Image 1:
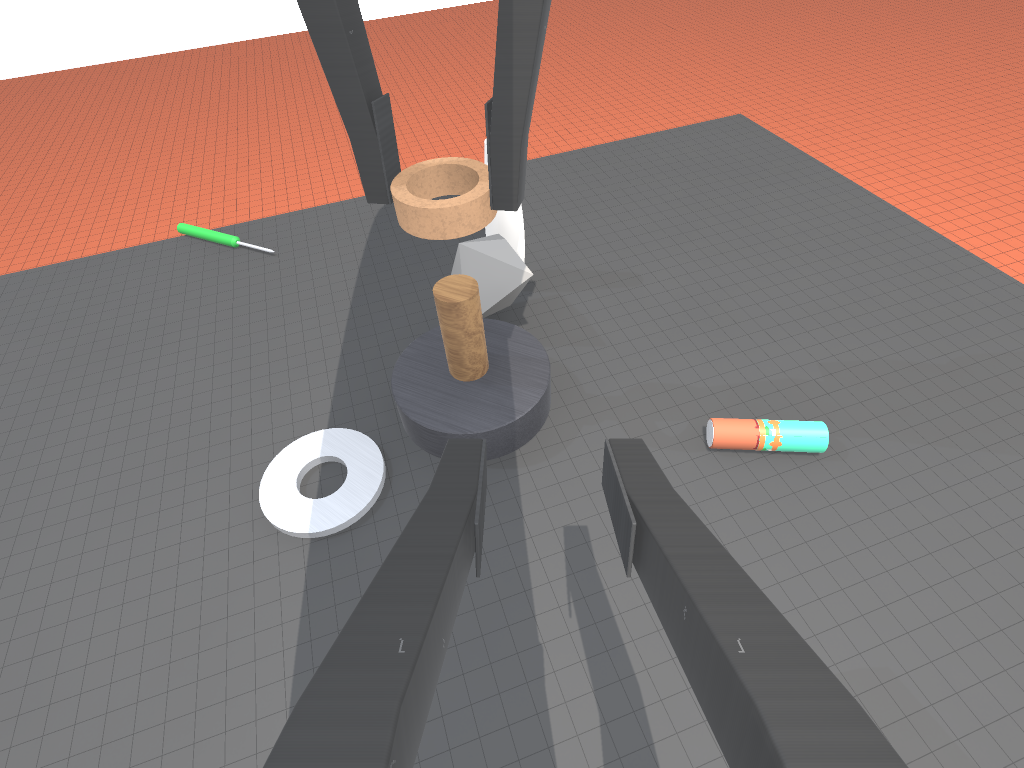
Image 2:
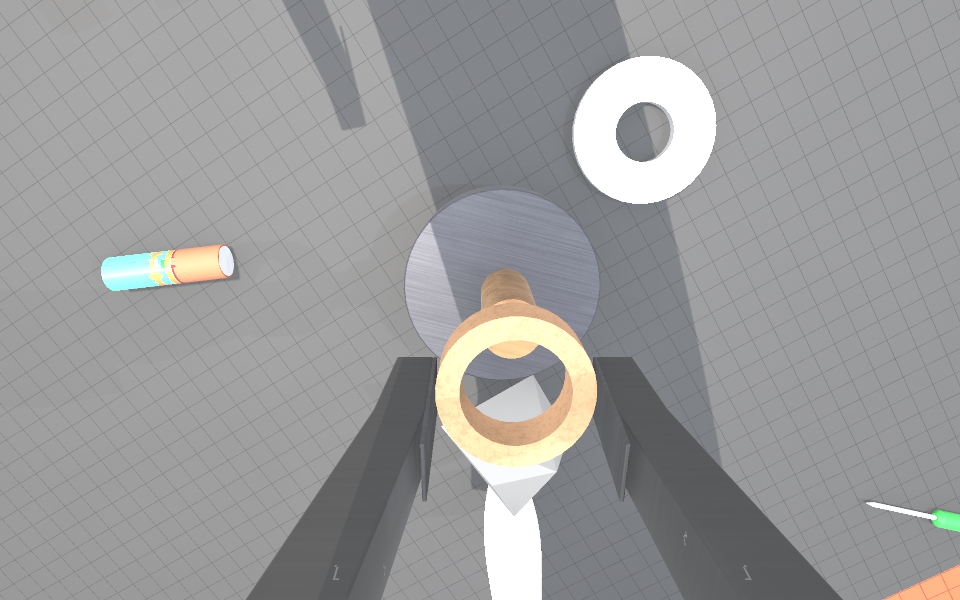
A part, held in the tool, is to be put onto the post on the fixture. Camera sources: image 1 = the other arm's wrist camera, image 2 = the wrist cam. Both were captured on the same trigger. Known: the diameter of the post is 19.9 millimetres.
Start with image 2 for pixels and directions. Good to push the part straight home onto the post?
Yes. It's lined up and straight, so push it straight on.
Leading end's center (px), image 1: (447, 212)
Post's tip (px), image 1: (455, 288)
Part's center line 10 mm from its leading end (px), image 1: (443, 188)
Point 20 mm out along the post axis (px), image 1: (448, 248)
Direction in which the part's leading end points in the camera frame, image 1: [0.06, 0.68, 0.73]
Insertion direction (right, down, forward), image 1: [0.06, 0.68, 0.73]
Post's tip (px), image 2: (511, 329)
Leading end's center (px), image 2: (513, 374)
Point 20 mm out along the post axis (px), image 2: (515, 349)
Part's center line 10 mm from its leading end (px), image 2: (515, 389)
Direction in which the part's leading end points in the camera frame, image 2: [0.00, -0.25, 0.97]
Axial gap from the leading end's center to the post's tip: 35.5 mm
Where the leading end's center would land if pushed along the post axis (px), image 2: (507, 333)
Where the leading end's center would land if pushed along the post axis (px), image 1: (459, 286)
